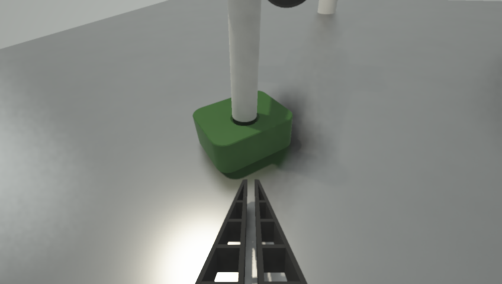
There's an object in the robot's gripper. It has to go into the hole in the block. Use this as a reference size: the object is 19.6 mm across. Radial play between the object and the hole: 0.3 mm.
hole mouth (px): [244, 117]
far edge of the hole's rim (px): [244, 110]
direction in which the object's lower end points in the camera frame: [-0.02, 0.76, 0.65]
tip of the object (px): [244, 114]
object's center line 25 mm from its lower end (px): [244, 86]
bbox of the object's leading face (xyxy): [232, 108, 256, 121]
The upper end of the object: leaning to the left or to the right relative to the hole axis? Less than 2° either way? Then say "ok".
right
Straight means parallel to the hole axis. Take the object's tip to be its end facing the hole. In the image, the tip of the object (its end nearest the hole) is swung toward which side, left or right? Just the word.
left
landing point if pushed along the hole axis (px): [244, 117]
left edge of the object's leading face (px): [232, 115]
